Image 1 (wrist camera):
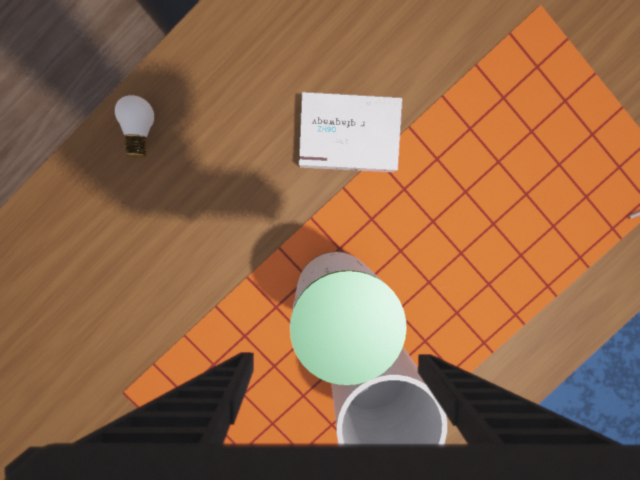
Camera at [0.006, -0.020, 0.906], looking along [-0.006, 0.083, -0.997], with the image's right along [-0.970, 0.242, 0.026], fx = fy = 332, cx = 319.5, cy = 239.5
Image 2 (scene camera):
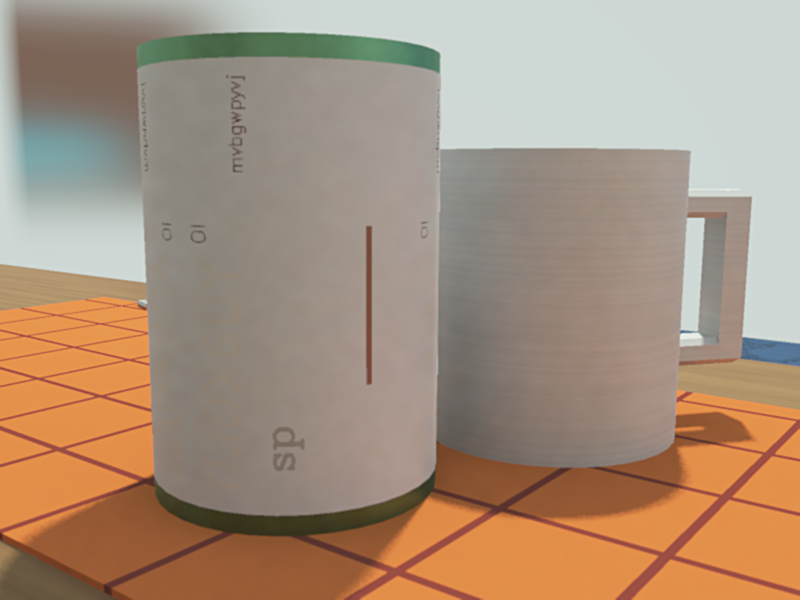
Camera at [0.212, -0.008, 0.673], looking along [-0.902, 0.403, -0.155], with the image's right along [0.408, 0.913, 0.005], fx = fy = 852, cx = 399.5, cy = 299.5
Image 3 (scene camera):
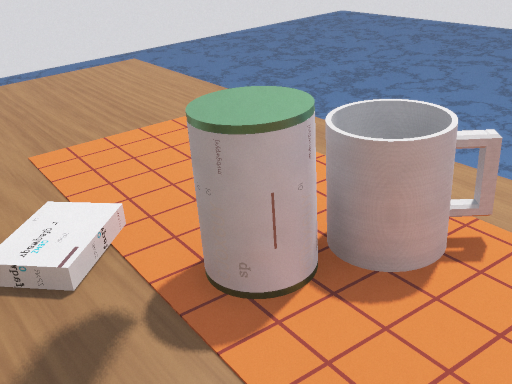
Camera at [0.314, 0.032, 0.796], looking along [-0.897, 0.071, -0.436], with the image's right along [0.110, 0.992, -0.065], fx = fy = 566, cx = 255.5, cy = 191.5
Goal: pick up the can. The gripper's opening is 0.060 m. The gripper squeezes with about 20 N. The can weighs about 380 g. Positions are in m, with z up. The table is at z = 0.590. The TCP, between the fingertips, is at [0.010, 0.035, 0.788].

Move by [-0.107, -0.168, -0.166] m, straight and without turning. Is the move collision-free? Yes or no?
Yes
